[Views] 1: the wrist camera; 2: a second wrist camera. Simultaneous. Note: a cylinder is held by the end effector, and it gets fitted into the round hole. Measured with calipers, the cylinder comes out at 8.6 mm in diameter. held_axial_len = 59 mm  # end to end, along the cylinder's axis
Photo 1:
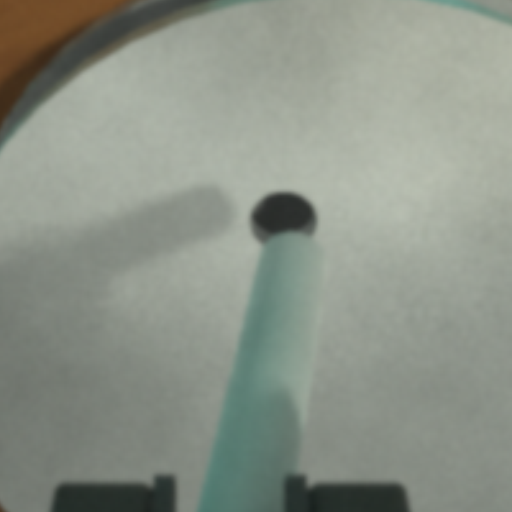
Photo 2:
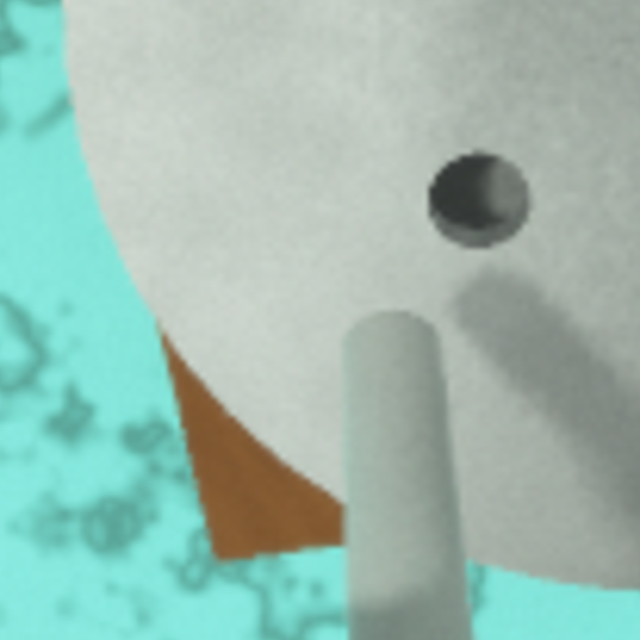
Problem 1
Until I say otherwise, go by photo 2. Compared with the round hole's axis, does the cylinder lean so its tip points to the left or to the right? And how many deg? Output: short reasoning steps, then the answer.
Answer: Tip at (392, 352)
30 mm back along its center line: (408, 608)
If it were straight, that would be at (389, 560)
The difference has a component of 16.1 px to the right
At about 14.72 px/mm, that's 16.1 / 14.72 = 1.1 mm
Its rear end leans asin(1.1 / 30) = 2° that way, so its tip points to the left
Answer: 2° left
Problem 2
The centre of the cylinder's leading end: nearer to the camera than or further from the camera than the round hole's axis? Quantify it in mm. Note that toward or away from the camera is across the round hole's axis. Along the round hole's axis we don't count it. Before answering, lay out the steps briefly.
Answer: Photo 2: tip at (392, 352), round hole at (479, 201)
Photo 1: tip at (293, 262), round hole at (283, 221)
Let g be the gap along the axis, d the offset away from photo 2's camera, and s the offset to the right in photo 2
s ≈ -8.3 mm
In photo 2 it looks 11.7 mm out along the axis: 0.39 g + 0.92 d + 0.06 s = 11.7
In photo 1 it looks 5.1 mm out along the axis: 0.49 g - 0.31 d + 0.82 s = 5.1
Solving: g = 25.8 mm, d = 2.3 mm
Answer: 2.3 mm further
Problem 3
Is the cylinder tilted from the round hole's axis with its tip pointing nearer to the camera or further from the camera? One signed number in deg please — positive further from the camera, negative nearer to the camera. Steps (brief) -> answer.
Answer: Tip at (392, 352)
30 mm back along its center line: (408, 608)
If it were straight, that would be at (389, 560)
The difference has a component of 51.6 px further from the camera
At about 12.19 px/mm, that's 51.6 / 12.19 = 4.2 mm
Its rear end leans asin(4.2 / 30) = 8° that way, so its tip points nearer to the camera
Answer: -8
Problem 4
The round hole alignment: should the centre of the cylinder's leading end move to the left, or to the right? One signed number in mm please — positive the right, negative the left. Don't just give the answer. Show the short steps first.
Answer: Tip at (392, 352), round hole at (479, 201)
Gap along the axis ≈ 26.0 mm
Pushed straight in, it lands at (393, 227)
Its miss has a component of 86.4 px to the left
Scale that way ≈ 10.39 px/mm
Offset = 86.4 / 10.39 = 8.3 mm
Answer: +8.3
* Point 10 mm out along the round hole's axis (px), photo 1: (286, 256)
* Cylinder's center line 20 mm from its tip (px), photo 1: (275, 356)
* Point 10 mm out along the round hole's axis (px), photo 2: (483, 244)
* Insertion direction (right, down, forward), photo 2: [0.00, -0.43, 0.90]
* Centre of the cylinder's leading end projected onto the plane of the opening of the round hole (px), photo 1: (284, 168)
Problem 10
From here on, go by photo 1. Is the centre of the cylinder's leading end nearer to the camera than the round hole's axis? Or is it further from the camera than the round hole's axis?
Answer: Nearer
